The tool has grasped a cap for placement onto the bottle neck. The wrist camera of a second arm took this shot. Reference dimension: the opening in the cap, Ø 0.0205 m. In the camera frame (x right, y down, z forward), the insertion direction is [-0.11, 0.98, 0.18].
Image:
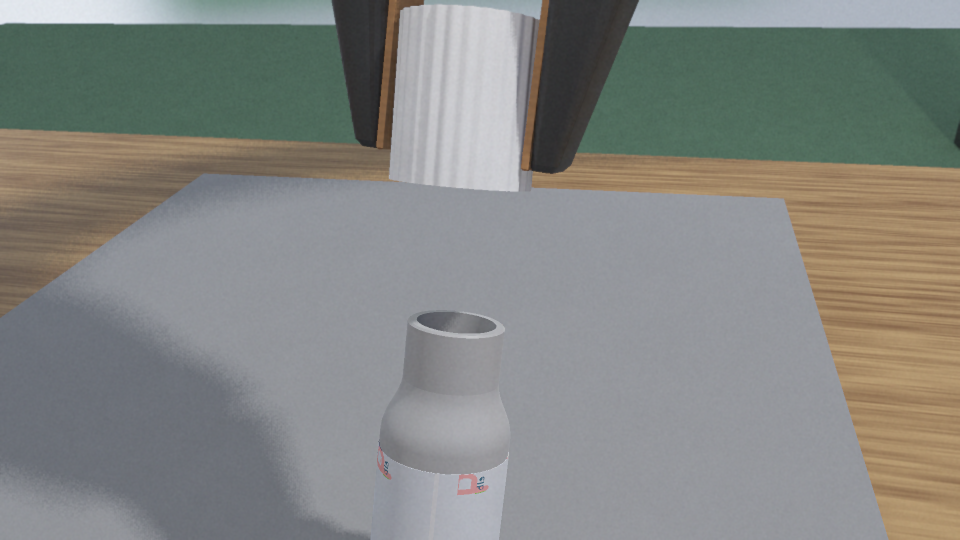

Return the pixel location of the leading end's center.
[460, 184]
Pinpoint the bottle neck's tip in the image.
[456, 322]
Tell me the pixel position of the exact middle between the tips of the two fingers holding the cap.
[461, 158]
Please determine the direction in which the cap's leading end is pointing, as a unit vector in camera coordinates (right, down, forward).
[-0.09, 0.99, 0.15]
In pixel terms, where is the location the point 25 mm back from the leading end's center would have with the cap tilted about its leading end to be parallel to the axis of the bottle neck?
[474, 38]
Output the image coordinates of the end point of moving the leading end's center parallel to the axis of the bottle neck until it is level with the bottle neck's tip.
[446, 328]
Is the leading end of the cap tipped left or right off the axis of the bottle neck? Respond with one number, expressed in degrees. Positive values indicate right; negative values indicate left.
1
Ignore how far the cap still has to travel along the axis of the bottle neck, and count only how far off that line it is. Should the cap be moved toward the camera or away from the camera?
away from the camera
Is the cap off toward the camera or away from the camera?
toward the camera
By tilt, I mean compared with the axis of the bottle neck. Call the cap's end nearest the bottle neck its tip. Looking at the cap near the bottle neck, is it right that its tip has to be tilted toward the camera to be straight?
No
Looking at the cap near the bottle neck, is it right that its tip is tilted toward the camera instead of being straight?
Yes
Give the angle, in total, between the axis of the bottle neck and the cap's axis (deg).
2°
